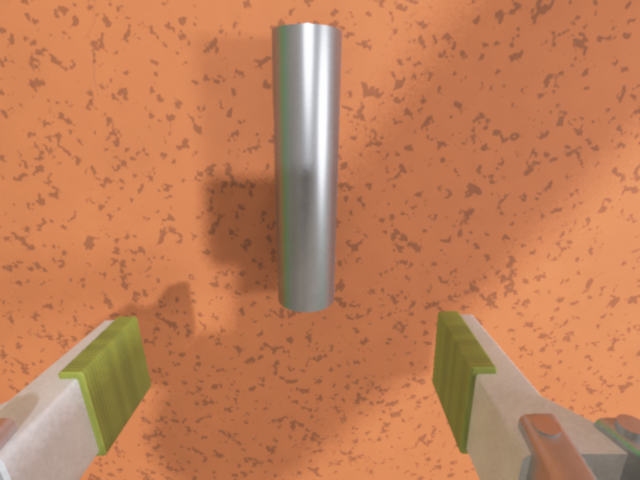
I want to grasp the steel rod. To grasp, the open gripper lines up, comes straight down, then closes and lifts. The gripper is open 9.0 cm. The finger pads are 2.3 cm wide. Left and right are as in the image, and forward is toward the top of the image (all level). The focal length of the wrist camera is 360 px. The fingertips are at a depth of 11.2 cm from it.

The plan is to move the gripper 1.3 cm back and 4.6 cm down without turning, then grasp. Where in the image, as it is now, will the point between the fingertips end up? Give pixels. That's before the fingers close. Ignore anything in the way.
(299, 312)

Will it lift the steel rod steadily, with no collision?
No

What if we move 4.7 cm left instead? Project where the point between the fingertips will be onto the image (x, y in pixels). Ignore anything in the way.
(138, 348)

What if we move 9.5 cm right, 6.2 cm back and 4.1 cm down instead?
(503, 411)
